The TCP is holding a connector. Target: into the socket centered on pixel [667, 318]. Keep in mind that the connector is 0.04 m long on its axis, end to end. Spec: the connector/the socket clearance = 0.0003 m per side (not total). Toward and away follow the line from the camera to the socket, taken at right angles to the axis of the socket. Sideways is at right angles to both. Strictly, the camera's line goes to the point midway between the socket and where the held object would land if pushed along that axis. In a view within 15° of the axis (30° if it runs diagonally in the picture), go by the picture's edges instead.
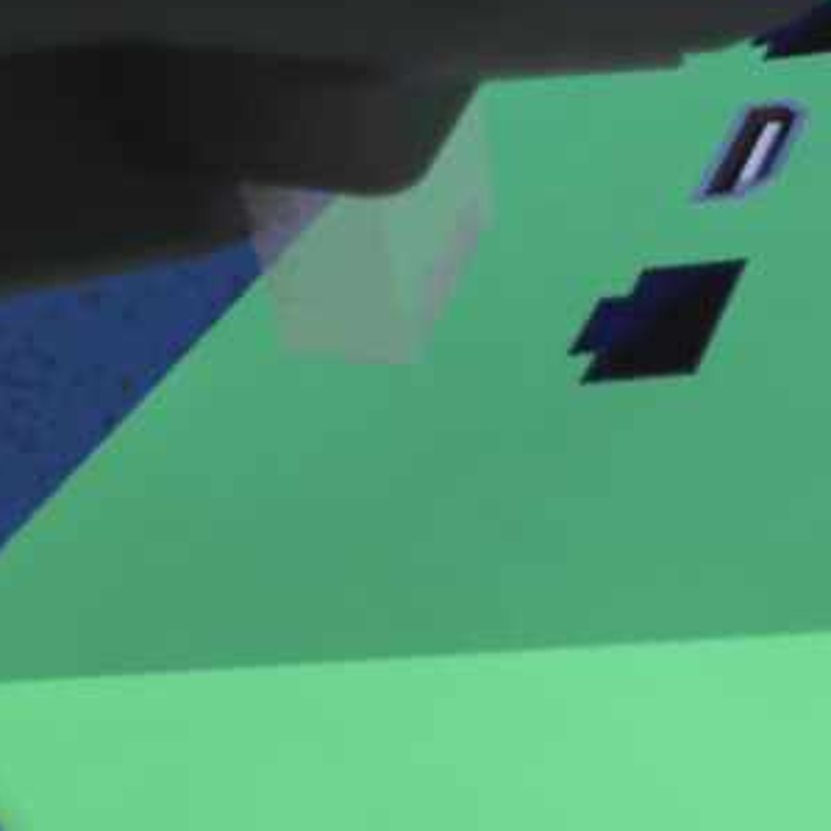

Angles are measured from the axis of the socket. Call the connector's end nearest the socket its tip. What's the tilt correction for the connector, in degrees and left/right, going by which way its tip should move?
9° right
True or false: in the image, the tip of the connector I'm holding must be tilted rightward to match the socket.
True
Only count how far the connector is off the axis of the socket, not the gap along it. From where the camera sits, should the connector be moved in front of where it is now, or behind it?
behind
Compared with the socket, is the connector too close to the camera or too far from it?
Too close
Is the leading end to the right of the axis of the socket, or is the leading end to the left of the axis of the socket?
left
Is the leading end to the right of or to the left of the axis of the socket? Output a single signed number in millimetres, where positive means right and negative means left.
-13.8
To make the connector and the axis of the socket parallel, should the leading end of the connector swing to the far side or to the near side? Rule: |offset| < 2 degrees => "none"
near side
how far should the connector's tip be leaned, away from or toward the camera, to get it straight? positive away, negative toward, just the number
-18°
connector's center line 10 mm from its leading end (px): [368, 141]
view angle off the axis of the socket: 59 degrees
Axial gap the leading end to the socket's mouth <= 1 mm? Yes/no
no
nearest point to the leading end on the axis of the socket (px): [593, 99]
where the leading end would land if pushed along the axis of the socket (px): [500, 526]
